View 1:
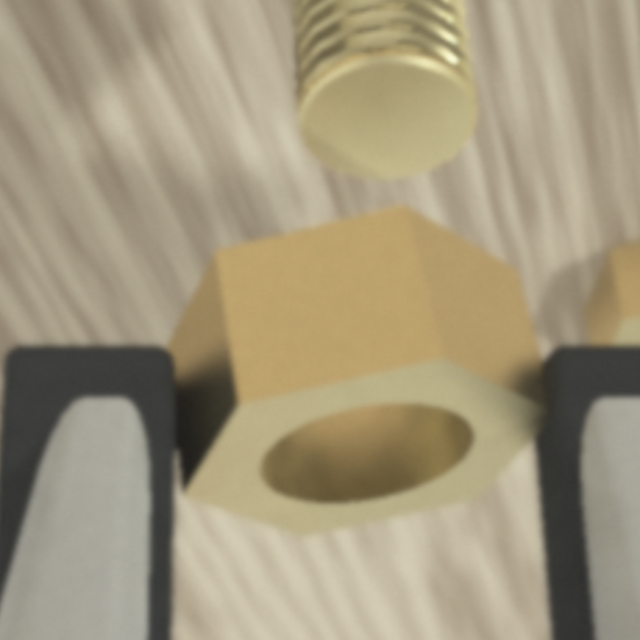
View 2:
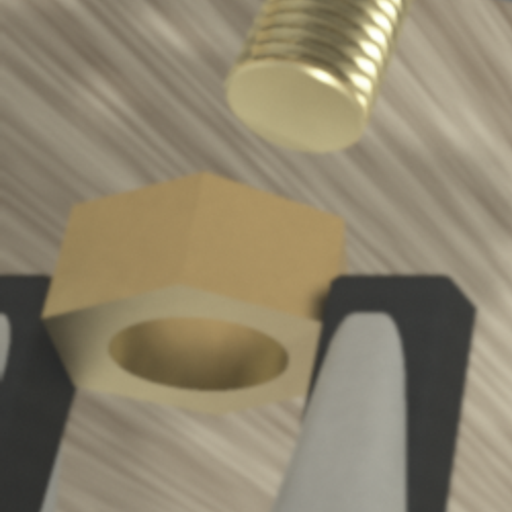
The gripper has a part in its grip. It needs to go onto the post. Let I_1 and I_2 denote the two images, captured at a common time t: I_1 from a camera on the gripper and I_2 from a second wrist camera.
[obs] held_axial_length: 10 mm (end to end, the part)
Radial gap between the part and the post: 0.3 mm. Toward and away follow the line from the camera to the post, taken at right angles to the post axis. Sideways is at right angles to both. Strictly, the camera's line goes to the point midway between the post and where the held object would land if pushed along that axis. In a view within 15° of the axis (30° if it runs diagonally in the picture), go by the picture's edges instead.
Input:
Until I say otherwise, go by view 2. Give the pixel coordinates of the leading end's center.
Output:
[221, 246]

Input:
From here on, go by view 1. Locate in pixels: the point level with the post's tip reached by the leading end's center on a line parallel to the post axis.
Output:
[329, 157]

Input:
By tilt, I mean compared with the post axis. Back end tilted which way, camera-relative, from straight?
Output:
Away from the camera.

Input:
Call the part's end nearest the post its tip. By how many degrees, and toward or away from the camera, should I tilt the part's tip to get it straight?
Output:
7 degrees, away from the camera.

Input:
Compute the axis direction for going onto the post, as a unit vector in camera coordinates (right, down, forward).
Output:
[0.00, -0.77, 0.63]

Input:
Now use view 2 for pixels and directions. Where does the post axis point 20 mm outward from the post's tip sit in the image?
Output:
[216, 298]

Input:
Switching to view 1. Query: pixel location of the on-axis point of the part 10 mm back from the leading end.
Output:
[366, 452]

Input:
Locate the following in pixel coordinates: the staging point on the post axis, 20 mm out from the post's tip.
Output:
[408, 378]

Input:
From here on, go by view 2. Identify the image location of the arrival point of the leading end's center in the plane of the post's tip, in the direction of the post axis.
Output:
[269, 136]

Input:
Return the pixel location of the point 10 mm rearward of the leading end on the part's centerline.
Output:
[201, 353]

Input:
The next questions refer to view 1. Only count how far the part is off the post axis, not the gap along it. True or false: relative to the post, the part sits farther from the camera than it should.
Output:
True

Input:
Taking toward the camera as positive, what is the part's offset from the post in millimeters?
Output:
-3 mm

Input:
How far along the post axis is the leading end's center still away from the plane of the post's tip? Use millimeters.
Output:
12 mm

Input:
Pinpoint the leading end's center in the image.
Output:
[337, 306]

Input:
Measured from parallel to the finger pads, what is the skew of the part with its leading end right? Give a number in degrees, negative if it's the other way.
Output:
-8

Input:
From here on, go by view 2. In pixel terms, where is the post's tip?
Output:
[295, 111]

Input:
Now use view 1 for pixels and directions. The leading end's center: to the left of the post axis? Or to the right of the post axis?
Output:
left

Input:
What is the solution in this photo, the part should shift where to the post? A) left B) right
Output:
B

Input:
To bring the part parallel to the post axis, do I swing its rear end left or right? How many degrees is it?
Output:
left, 7°

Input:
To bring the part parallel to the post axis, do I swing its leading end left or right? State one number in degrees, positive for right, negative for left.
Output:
+7

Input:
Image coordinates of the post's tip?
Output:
[387, 123]

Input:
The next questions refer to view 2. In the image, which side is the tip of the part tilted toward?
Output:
Left
